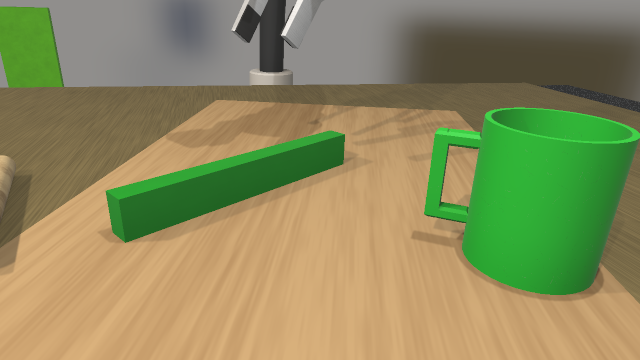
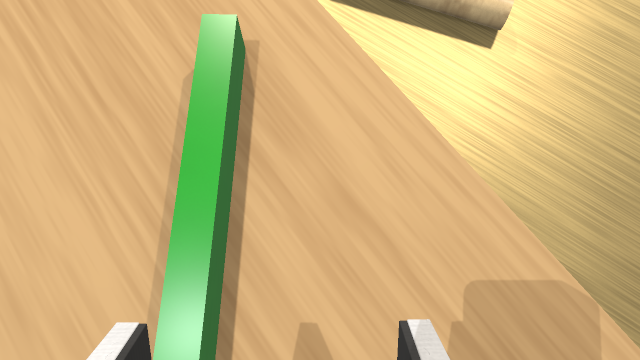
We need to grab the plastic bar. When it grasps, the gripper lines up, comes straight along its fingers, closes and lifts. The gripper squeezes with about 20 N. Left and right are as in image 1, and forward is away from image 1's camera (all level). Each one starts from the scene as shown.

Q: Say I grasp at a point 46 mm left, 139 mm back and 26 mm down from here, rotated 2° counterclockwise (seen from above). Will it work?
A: No.

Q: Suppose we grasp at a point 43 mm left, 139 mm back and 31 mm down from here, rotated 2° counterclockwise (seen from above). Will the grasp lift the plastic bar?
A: No.

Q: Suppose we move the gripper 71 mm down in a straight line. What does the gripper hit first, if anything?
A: Nothing

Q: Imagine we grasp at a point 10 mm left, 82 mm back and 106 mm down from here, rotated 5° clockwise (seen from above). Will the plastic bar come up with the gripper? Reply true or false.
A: true

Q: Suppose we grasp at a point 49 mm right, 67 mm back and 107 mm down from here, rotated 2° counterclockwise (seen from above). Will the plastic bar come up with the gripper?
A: No.

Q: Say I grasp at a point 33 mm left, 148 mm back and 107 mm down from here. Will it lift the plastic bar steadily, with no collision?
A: No
